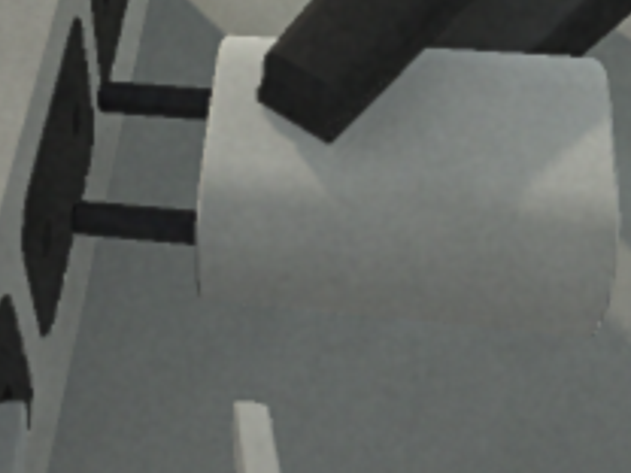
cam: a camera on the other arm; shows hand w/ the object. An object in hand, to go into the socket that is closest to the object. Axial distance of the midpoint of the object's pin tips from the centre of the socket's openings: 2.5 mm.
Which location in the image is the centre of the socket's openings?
(62, 177)
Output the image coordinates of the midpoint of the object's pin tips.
(87, 154)
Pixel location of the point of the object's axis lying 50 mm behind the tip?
(483, 186)
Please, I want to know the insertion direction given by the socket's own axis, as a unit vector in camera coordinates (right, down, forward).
[-0.99, -0.09, 0.15]
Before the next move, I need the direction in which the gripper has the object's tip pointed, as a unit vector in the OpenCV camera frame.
[-0.98, -0.07, 0.16]
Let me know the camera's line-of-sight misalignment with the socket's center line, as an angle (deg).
79 deg
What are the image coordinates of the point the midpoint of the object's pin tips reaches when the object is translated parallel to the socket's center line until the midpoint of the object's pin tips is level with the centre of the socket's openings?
(68, 152)
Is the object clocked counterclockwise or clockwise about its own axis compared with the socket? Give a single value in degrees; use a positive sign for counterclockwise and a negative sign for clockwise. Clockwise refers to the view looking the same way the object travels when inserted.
+4
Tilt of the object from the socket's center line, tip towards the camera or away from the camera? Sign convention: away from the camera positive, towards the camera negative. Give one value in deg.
+1
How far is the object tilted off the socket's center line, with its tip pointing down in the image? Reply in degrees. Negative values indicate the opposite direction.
+1
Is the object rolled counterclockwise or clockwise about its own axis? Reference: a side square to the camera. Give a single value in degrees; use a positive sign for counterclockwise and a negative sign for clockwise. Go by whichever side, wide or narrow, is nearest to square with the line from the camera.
-33
